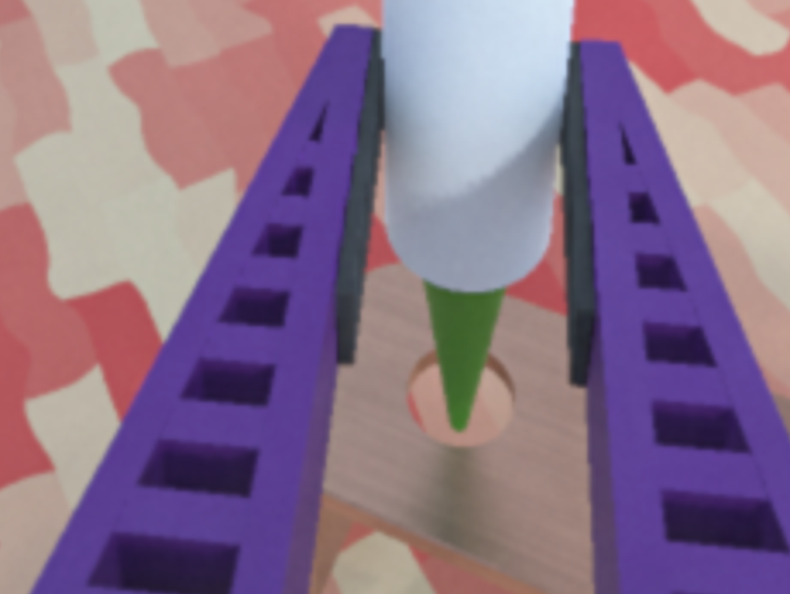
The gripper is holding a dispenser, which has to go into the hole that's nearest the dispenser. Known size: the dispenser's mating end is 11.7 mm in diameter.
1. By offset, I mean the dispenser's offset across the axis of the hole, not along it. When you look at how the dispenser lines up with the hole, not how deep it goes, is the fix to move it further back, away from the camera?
Yes
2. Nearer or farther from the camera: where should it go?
farther
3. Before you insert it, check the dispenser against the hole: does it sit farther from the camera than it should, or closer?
Closer
